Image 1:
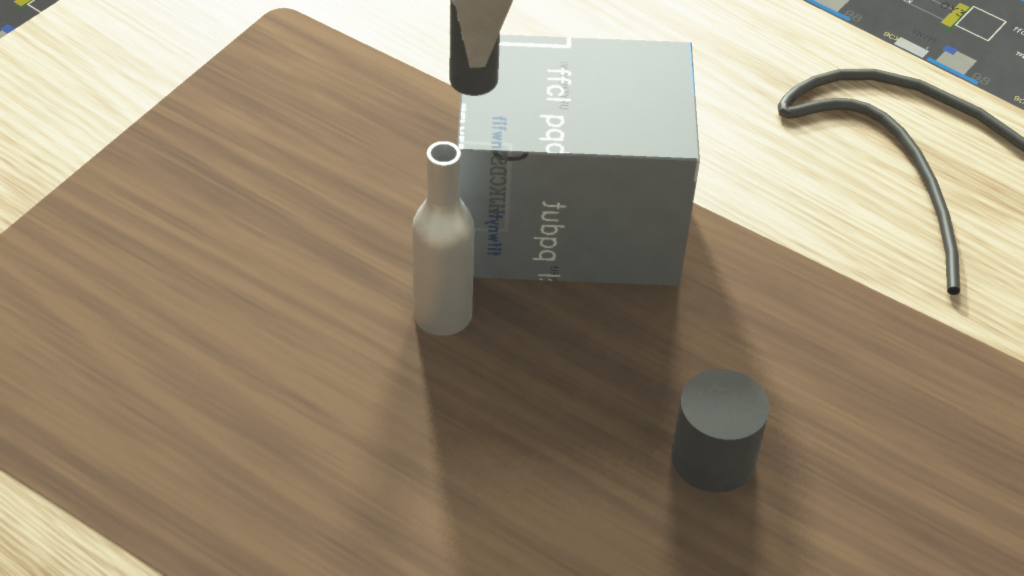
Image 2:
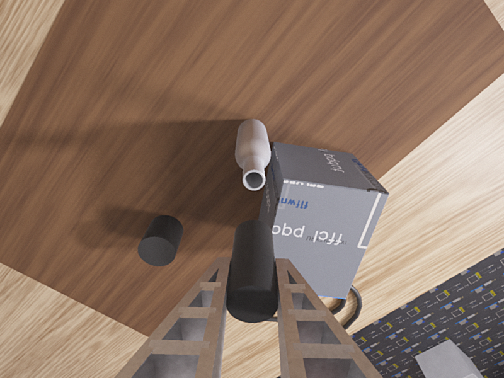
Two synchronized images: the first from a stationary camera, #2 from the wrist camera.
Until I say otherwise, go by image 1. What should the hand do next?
Move the held lid 8.5 mm left. Then guide it straight on.
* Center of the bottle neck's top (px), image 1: [443, 153]
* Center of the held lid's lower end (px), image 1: [473, 79]
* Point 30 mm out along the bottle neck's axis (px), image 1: [444, 78]
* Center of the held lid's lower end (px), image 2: [253, 235]
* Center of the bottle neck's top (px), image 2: [253, 180]
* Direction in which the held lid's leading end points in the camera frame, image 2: [0.02, -0.44, 0.90]
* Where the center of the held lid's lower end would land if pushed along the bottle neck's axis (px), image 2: [252, 197]
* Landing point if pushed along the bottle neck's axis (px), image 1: [471, 152]

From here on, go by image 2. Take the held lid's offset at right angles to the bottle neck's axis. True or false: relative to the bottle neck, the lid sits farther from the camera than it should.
True
